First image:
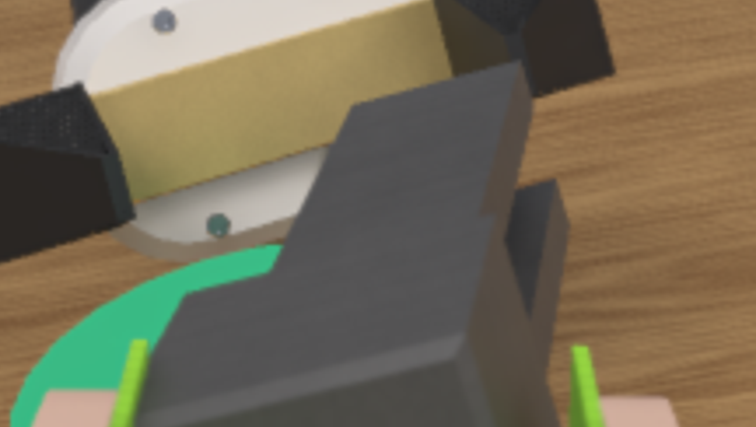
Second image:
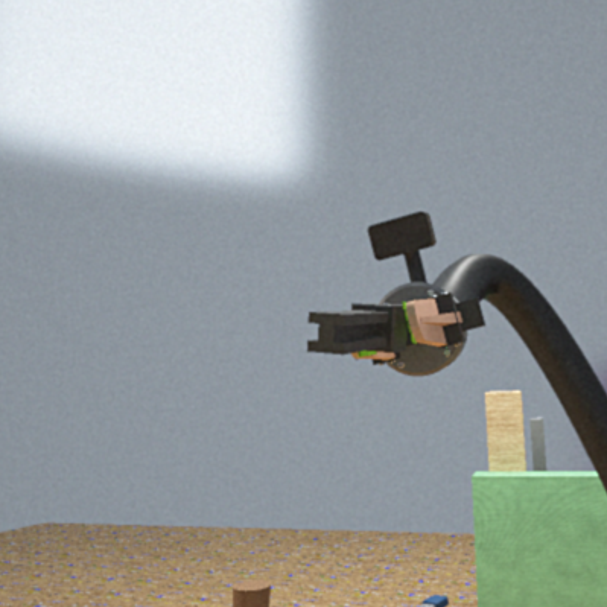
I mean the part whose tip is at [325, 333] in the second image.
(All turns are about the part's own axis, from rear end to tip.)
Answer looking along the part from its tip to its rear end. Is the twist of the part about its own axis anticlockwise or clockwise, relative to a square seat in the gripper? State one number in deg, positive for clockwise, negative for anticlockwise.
19
